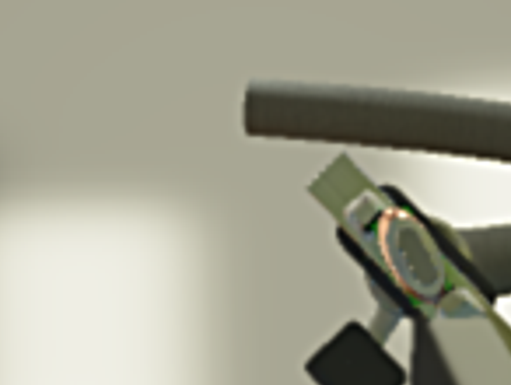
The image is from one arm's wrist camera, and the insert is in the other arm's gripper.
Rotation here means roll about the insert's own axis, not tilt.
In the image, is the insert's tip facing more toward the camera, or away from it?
toward
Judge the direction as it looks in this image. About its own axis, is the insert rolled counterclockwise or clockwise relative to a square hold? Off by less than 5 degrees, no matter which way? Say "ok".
clockwise
